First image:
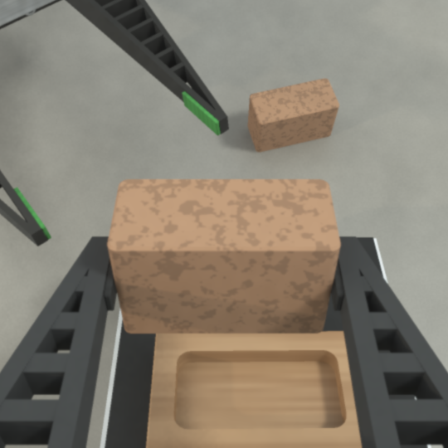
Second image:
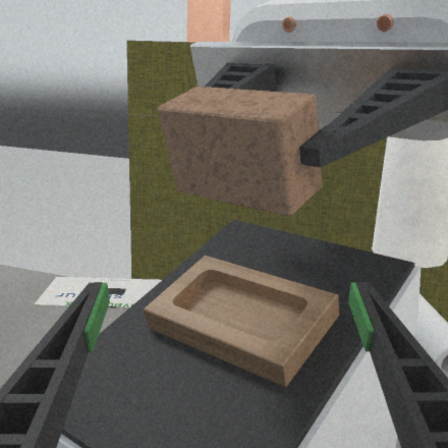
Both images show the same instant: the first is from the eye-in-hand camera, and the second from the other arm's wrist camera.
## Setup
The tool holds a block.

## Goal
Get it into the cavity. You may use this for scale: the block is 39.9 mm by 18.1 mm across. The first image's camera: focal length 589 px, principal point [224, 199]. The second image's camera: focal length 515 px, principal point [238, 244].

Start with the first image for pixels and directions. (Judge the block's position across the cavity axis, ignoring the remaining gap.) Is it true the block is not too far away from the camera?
Yes

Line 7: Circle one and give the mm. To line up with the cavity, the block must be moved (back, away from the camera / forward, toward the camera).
Back, away from the camera, 3.6 mm

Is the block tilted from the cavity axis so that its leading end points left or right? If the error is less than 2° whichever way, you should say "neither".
neither
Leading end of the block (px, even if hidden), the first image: [223, 297]
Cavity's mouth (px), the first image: [258, 387]
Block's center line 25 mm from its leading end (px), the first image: [224, 213]
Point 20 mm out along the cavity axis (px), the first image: [262, 345]
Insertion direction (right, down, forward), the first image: [0.00, 0.72, 0.69]
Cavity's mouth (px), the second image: [237, 301]
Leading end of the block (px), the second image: [247, 189]
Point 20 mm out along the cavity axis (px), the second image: [228, 253]
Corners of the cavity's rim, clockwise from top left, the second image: [168, 303], [207, 267], [311, 300], [275, 344]
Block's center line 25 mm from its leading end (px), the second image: [233, 103]
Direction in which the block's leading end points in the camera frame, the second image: [0.15, 0.82, 0.55]
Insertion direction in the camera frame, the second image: [0.15, 0.82, 0.55]
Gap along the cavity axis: 43.1 mm
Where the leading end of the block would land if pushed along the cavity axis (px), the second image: [265, 304]
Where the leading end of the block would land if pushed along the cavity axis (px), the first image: [223, 398]

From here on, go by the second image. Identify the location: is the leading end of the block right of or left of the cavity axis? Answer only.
Right

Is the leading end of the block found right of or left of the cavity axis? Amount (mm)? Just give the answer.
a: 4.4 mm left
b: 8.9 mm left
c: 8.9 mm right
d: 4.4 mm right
c
